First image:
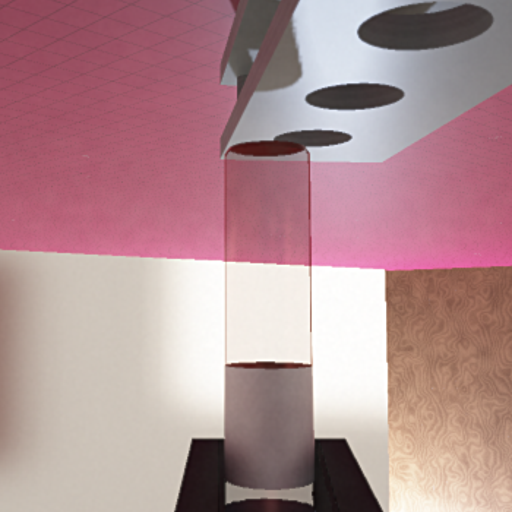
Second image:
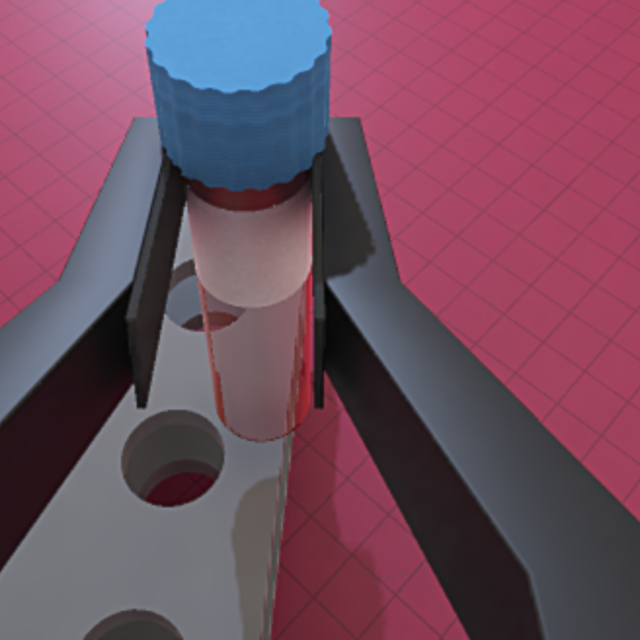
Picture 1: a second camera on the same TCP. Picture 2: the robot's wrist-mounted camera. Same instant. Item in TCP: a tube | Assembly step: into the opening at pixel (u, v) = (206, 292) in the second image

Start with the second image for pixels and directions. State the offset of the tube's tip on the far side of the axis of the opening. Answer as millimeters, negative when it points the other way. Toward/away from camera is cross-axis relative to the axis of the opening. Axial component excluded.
-24.4
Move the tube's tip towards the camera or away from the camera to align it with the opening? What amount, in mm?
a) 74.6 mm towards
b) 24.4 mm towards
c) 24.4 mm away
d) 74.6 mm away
c
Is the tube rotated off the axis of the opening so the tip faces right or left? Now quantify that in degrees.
0 degrees
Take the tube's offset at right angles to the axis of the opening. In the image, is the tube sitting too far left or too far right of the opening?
Right
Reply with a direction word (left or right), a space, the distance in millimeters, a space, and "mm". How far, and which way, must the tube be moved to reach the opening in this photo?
left 6.8 mm
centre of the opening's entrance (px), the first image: (312, 138)
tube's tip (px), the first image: (267, 148)
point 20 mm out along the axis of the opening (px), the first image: (314, 244)
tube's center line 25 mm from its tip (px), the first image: (268, 308)
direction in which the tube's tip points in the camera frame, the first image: [0.00, -0.99, 0.11]
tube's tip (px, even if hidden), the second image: (262, 400)
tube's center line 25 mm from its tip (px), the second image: (256, 300)
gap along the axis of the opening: 6.8 mm
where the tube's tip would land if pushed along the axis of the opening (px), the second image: (264, 423)
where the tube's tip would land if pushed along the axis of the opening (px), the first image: (266, 106)
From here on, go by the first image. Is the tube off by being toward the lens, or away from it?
Toward the lens, 24.1 mm.
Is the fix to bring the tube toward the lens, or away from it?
Away from the lens, 24.1 mm.
